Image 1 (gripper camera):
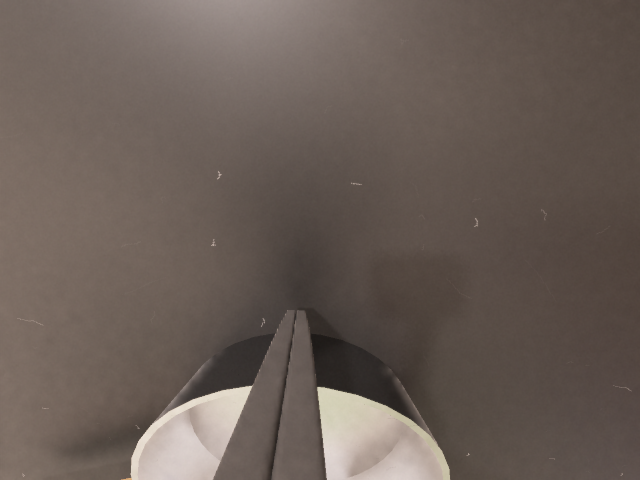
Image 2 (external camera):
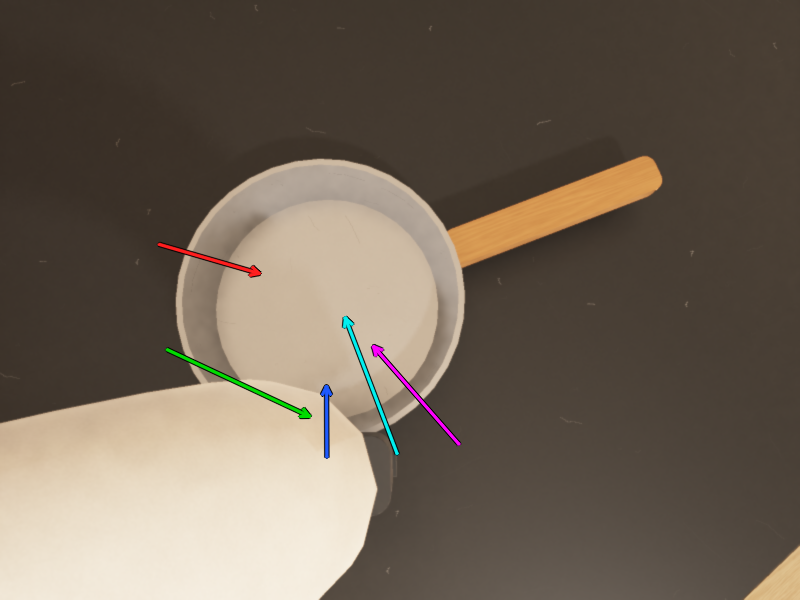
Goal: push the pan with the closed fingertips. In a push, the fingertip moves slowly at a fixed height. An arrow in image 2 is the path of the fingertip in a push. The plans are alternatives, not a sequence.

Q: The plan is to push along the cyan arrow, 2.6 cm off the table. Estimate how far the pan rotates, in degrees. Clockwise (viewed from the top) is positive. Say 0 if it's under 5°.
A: 0

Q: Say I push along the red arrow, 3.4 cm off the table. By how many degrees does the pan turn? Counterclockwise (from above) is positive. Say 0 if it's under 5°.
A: 0

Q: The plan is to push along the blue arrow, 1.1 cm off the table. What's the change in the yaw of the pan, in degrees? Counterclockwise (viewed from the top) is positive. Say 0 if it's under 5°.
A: 0

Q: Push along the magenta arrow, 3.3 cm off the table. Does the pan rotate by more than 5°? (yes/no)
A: no
